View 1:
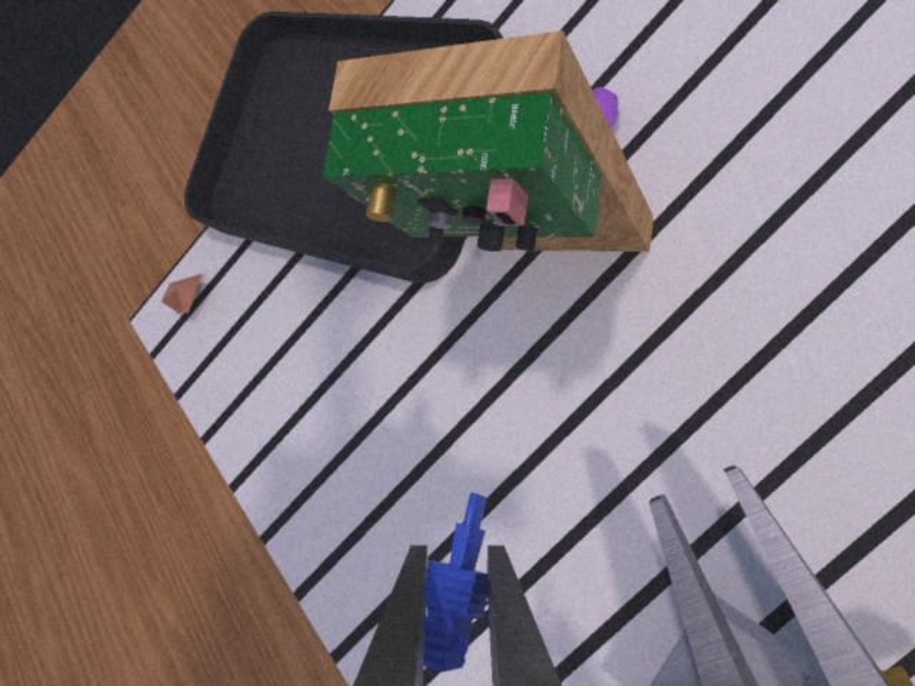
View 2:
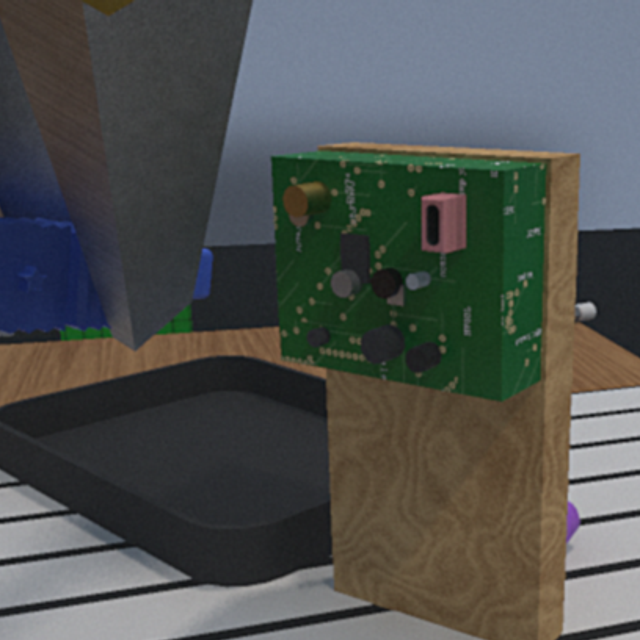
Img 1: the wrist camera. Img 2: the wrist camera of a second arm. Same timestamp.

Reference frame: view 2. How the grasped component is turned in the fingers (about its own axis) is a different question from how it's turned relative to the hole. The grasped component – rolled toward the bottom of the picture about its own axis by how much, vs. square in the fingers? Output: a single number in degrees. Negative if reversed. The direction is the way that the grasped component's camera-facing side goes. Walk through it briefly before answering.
Across its leading end, its midline runs from [203, 298] to [207, 249]
Square in the fingers, that would run from [197, 294] to [214, 252]
So it's rolled about 21° toward the top of the picture
Final answer: -21
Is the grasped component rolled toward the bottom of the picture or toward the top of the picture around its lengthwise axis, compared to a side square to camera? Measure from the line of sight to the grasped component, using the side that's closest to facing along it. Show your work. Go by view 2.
Across its leading end, its midline runs from [203, 298] to [207, 249]
Square to the camera, that would run from [206, 298] to [205, 249]
So it's rolled about 9° toward the bottom of the picture
Final answer: Down
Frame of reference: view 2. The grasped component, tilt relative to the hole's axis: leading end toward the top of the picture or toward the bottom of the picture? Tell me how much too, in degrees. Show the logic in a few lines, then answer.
Leading end at [205, 273]
30 mm back along its center line: [27, 274]
If it were straight, that would be at [33, 312]
The difference has a component of 38.6 px toward the top of the picture
At about 8.05 px/mm, that's 38.6 / 8.05 = 4.8 mm
Its rear end leans asin(4.8 / 30) = 9° that way, so its leading end points toward the bottom of the picture
Final answer: 9° down
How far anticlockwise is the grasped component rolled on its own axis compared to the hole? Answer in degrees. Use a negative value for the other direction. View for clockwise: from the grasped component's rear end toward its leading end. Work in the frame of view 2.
-3
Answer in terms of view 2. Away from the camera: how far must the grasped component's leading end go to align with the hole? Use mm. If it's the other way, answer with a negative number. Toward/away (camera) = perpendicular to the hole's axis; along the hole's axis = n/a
4.3
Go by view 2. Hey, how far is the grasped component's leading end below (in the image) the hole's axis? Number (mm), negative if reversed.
-0.5
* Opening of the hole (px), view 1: [505, 218]
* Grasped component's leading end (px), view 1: [478, 494]
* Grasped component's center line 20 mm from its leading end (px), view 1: [458, 581]
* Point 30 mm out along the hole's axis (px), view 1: [488, 334]
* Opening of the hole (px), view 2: [432, 225]
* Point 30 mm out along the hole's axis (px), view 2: [344, 245]
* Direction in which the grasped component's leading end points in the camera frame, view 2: [0.53, -0.09, 0.84]
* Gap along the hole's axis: 68.9 mm
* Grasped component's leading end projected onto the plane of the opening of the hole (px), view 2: [449, 219]
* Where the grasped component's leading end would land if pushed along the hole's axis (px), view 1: [517, 216]
